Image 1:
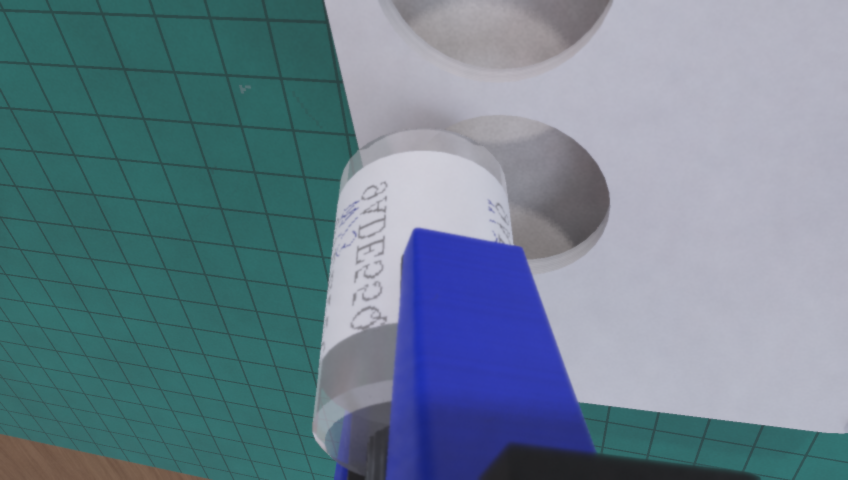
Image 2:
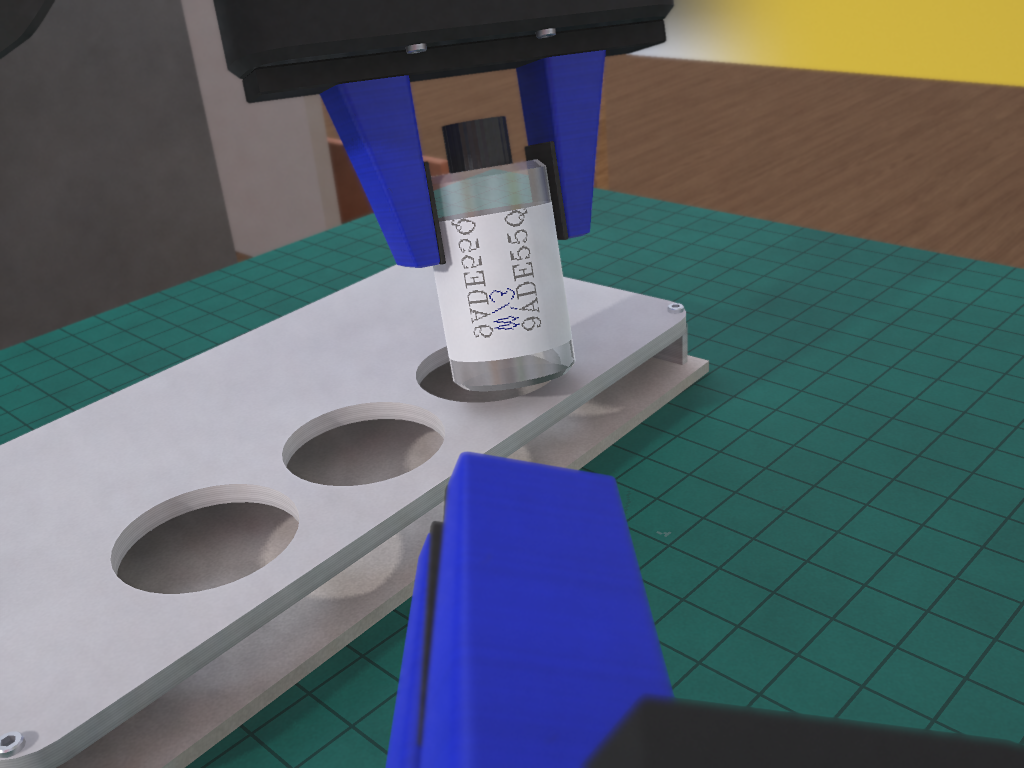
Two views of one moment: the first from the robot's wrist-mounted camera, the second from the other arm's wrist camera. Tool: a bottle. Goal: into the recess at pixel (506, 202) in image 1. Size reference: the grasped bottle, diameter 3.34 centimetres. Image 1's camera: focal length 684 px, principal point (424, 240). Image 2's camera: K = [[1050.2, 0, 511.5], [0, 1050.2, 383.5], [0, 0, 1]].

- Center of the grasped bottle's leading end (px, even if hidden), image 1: (423, 185)
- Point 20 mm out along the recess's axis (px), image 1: (489, 267)
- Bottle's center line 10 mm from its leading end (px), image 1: (423, 221)
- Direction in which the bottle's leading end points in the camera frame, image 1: [0.00, -0.75, 0.66]
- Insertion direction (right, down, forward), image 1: [0.25, -0.65, 0.72]
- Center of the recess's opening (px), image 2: (488, 367)
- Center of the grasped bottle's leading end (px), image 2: (515, 376)
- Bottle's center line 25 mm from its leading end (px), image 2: (500, 285)
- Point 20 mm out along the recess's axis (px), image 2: (481, 302)
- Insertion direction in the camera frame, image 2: [0.08, 0.88, 0.46]
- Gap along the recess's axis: 4.2 mm
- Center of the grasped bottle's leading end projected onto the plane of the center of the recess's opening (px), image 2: (516, 390)
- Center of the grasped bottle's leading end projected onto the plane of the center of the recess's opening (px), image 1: (428, 173)
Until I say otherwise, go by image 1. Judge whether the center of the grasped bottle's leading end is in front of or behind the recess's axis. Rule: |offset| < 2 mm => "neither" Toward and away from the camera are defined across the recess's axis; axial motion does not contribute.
neither
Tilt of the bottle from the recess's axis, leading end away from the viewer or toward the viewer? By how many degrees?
4° toward
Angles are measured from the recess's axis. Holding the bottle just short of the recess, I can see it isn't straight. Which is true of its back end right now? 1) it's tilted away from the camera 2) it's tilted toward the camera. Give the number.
1
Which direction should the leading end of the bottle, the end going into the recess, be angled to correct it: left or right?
right
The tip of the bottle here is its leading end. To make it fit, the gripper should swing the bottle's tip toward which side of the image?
Right
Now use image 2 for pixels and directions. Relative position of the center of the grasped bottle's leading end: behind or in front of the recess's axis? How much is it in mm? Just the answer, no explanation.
15.8 mm in front
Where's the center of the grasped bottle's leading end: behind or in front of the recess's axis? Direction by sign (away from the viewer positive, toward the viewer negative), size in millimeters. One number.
-15.8
